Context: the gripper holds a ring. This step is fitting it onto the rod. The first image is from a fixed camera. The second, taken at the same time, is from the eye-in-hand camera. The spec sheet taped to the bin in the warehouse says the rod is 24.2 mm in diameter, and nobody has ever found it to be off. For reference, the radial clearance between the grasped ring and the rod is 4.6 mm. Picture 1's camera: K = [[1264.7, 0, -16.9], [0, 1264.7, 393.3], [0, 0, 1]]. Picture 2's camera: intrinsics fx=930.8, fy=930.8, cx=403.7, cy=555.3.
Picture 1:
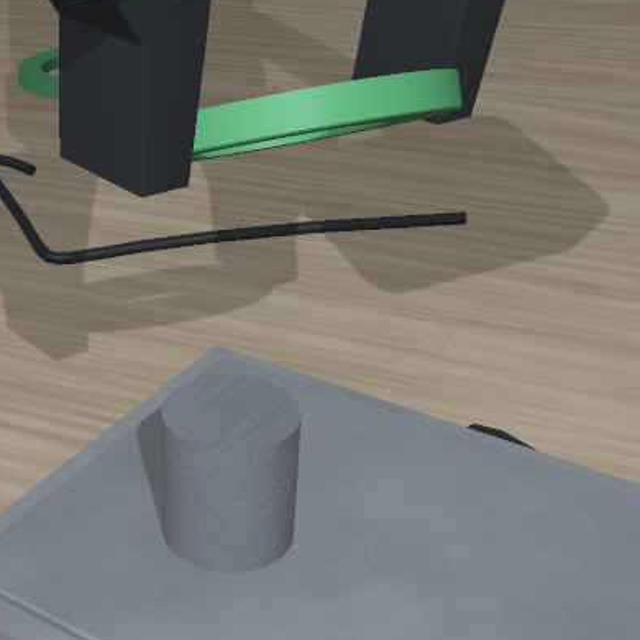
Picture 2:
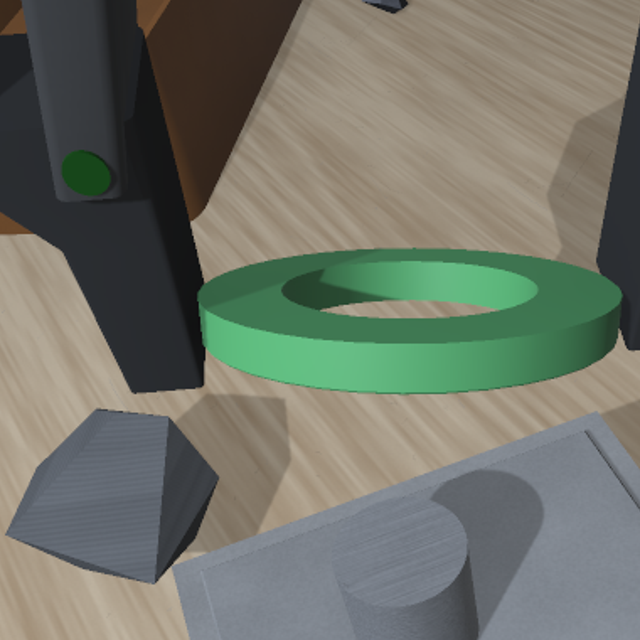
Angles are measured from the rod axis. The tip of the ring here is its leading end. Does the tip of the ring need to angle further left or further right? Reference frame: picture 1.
Further left

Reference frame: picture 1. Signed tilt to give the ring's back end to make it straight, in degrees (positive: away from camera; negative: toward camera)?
-24°

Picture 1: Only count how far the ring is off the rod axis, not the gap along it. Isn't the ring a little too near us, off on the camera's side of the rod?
No

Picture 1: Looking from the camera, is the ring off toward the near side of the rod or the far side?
Far side

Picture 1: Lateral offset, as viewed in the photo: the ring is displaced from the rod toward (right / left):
Right

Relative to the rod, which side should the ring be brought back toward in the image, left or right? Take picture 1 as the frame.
Left

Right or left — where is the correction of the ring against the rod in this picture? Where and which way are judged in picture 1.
Left
